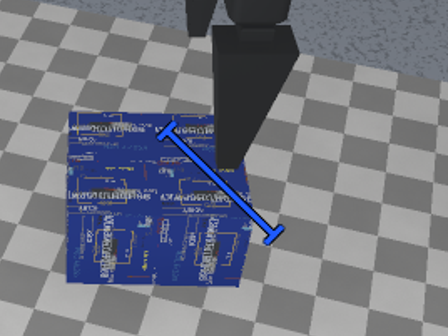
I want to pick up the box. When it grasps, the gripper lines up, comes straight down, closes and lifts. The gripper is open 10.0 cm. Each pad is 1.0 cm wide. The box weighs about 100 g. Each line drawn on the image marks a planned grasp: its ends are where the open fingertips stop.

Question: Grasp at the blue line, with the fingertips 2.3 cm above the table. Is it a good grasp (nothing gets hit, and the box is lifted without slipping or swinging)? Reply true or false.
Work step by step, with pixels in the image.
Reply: Open fingertips: [166, 130] and [273, 235]
Way in: clear.
The fingers overlap it by 3.0 cm from their tips.
They meet a corner or a slope.
That's too steep for friction to hold.
Answer: false
